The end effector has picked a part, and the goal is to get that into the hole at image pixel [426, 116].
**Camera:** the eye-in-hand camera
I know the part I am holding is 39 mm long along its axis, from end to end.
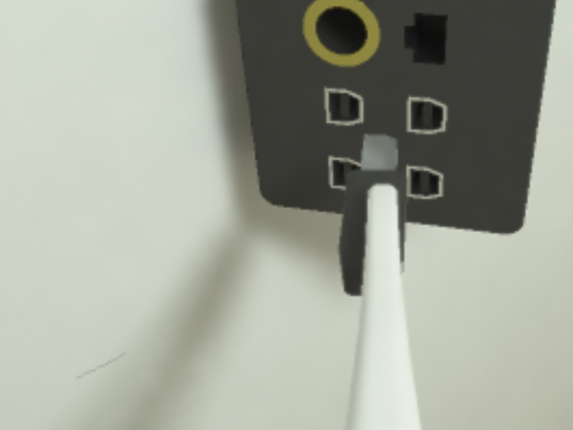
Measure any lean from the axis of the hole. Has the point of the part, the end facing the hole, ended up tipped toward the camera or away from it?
Toward the camera
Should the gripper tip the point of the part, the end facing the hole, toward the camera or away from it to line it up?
Away from it
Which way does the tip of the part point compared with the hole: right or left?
Left
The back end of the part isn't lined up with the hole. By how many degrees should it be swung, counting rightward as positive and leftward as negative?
-9°
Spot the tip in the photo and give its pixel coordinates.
(381, 146)
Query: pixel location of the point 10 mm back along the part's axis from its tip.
(378, 178)
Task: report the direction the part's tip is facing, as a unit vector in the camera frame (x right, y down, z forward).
[0.06, -0.77, 0.64]
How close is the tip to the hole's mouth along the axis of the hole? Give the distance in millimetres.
15.5 mm
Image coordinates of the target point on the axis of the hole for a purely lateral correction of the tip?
(416, 153)
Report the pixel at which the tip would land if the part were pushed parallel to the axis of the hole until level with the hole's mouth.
(393, 110)
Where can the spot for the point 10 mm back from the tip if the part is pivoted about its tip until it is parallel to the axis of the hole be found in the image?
(372, 172)
